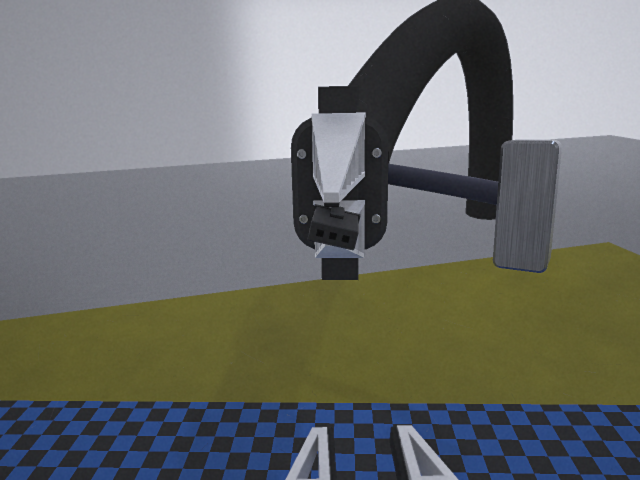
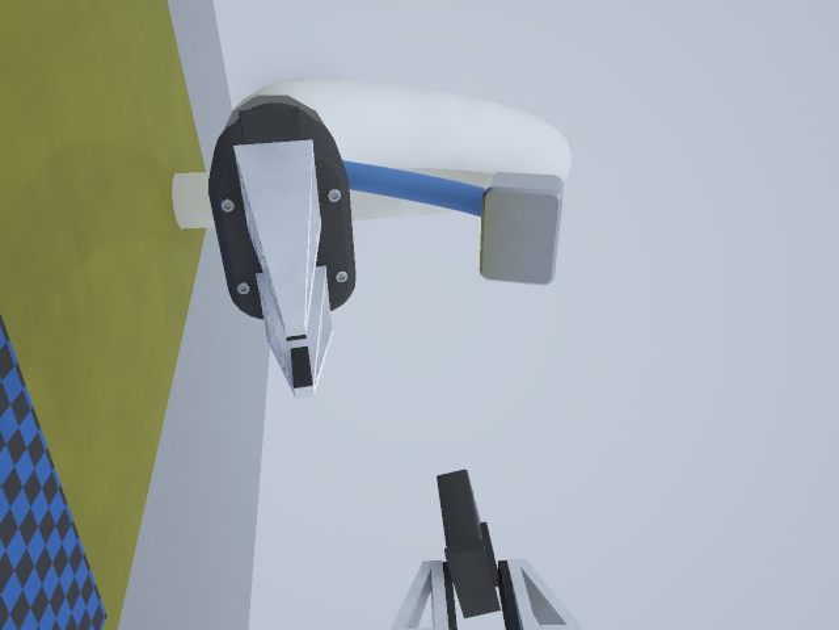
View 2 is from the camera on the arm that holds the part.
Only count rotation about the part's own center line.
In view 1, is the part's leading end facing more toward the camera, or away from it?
toward
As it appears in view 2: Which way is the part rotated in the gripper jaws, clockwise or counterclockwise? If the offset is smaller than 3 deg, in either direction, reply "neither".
counterclockwise
